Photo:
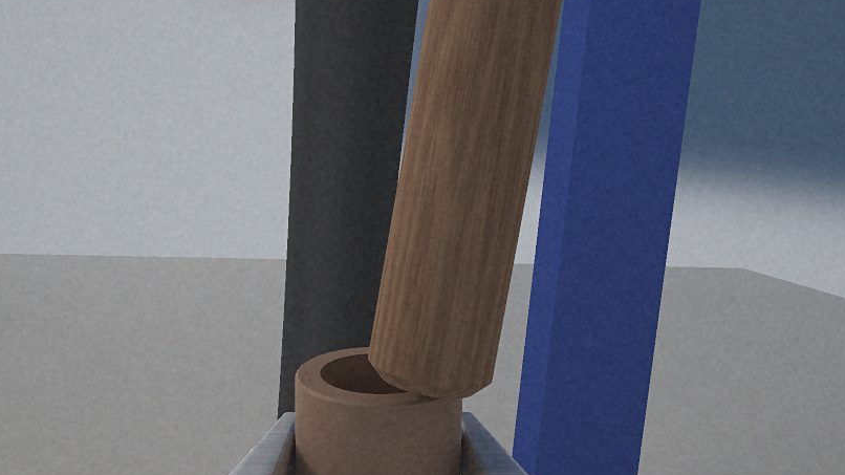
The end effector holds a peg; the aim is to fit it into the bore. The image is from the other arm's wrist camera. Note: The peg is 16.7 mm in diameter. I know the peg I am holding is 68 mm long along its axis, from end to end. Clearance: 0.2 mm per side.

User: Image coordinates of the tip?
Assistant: [427, 382]
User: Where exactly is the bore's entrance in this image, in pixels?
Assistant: [379, 372]
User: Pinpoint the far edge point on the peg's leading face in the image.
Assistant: [425, 369]
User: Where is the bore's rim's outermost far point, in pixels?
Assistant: [380, 353]
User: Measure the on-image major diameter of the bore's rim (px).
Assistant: 118 px
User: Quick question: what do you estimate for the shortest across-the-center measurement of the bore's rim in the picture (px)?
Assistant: 41 px
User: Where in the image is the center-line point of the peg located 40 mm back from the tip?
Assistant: [480, 83]
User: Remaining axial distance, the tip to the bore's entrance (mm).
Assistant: 2.0 mm
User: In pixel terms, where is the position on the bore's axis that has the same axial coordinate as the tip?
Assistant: [379, 359]
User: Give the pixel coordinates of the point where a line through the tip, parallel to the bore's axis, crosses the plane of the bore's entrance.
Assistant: [426, 396]
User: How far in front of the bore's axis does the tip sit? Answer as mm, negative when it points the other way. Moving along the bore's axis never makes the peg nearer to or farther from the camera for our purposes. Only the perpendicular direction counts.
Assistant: +9.0
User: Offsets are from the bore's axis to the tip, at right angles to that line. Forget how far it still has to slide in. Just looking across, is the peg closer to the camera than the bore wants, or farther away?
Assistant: closer
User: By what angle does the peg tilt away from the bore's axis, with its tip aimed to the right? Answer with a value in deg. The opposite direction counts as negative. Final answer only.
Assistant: -9
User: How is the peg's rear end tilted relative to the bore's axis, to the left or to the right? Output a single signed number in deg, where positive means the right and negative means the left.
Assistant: +9
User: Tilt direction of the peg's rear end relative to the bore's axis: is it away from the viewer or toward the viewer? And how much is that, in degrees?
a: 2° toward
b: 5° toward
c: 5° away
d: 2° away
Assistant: c
